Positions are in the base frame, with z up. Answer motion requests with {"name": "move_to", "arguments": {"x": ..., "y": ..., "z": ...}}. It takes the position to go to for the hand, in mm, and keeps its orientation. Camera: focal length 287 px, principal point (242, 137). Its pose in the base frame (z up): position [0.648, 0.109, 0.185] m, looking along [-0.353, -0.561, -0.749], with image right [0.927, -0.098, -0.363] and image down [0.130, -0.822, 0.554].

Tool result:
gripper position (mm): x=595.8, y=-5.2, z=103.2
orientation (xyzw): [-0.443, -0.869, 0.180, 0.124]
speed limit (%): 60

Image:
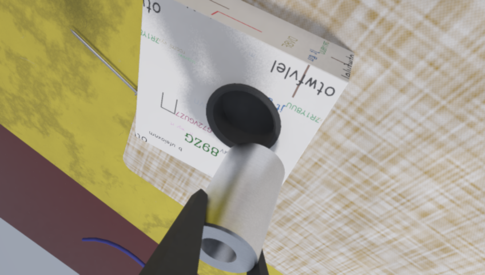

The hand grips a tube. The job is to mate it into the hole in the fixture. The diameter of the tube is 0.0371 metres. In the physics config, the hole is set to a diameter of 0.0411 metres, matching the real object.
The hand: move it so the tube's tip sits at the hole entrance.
{"name": "move_to", "arguments": {"x": 582.4, "y": 14.1, "z": 85.3}}

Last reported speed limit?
60%
